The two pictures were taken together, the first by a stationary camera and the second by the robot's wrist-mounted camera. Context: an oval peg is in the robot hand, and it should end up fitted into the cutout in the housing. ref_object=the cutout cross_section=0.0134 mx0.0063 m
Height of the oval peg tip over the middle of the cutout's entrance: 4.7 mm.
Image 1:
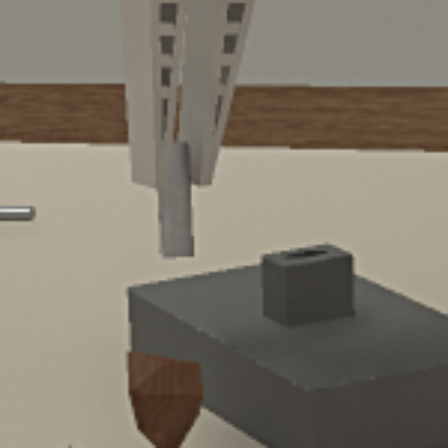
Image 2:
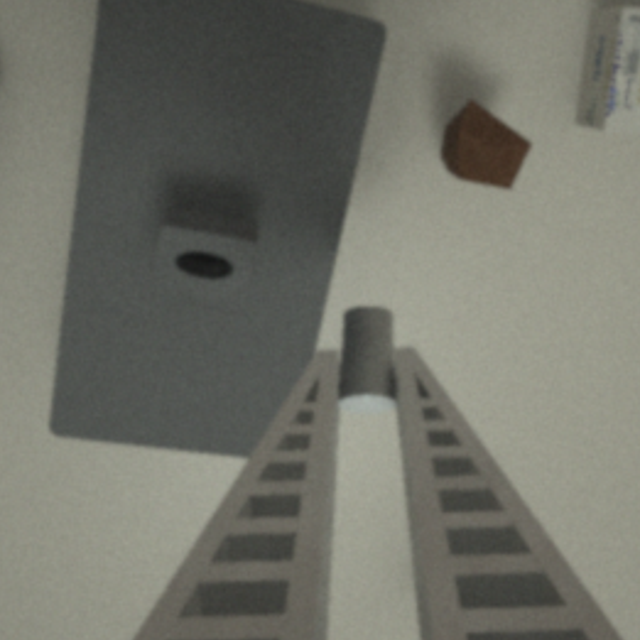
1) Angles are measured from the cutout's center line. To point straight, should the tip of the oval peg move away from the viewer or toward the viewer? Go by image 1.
away
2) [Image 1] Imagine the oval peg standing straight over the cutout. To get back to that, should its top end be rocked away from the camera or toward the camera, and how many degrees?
Toward the camera, 15 degrees.
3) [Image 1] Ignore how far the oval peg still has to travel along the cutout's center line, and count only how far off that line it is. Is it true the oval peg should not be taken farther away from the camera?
No
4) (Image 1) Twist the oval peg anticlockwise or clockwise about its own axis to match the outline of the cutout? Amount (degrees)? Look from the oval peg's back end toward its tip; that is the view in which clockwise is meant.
14° clockwise
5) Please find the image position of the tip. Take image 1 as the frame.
[177, 257]
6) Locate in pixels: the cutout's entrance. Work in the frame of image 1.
[306, 254]
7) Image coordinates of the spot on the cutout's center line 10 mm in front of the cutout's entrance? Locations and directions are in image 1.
[305, 221]
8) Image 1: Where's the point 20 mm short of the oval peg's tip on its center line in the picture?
[174, 187]
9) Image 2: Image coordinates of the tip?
[368, 314]
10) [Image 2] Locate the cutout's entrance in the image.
[204, 265]
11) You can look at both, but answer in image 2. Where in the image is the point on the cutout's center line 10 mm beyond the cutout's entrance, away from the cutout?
[201, 278]
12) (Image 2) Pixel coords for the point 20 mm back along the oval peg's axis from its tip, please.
[367, 365]
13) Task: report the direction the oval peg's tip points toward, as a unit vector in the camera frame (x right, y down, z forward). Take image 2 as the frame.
[0.00, -0.50, 0.87]
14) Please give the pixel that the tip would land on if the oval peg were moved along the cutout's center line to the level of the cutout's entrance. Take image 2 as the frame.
[365, 307]
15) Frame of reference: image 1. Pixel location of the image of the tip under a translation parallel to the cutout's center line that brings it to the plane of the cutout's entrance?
[178, 273]
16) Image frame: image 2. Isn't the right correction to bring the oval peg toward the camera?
Yes
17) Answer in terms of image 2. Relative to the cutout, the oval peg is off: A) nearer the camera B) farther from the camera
B
